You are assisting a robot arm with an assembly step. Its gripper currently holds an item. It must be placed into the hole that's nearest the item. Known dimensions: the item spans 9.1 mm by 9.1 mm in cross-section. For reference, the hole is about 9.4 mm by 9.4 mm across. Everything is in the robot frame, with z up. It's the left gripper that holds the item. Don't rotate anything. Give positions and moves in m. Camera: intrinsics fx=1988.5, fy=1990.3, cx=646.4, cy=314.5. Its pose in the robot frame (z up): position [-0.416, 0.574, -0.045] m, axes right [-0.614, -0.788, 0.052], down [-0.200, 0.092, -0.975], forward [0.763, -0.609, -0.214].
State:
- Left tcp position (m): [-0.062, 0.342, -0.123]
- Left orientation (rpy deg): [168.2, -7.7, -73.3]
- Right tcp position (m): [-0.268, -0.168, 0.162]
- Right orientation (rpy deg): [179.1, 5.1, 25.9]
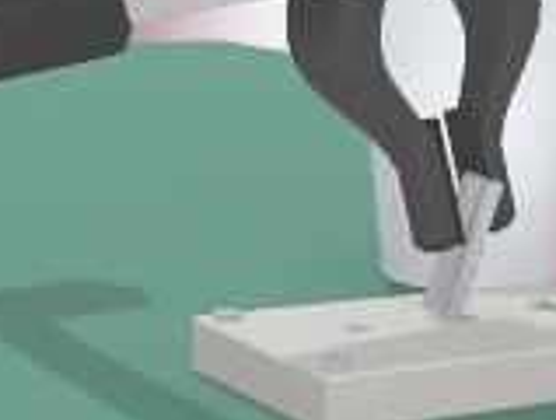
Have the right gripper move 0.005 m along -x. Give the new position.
[-0.273, -0.168, 0.162]
